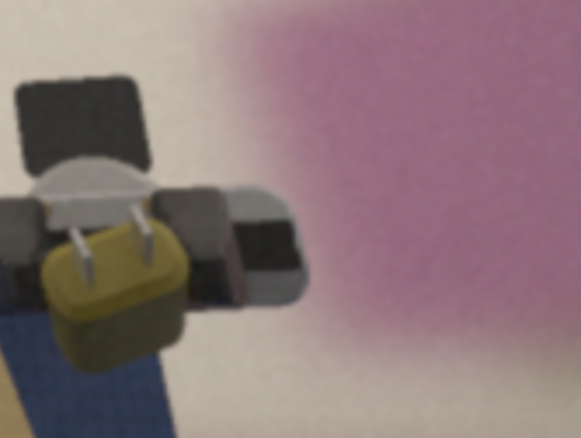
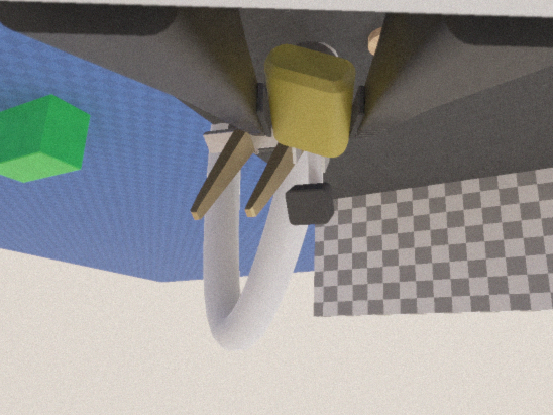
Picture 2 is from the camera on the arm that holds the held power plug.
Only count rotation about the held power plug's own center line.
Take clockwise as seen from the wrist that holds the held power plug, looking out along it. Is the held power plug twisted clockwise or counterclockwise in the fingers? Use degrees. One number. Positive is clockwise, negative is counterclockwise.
18.4
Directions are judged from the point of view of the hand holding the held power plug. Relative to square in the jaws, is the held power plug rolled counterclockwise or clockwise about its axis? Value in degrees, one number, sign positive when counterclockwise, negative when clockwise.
-18.4
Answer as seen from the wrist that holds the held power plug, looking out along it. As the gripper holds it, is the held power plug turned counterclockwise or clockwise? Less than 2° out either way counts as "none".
clockwise
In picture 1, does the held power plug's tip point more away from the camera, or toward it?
toward
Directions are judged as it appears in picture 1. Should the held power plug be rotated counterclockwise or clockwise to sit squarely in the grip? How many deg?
clockwise, 18.4°
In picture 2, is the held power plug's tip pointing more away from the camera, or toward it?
away
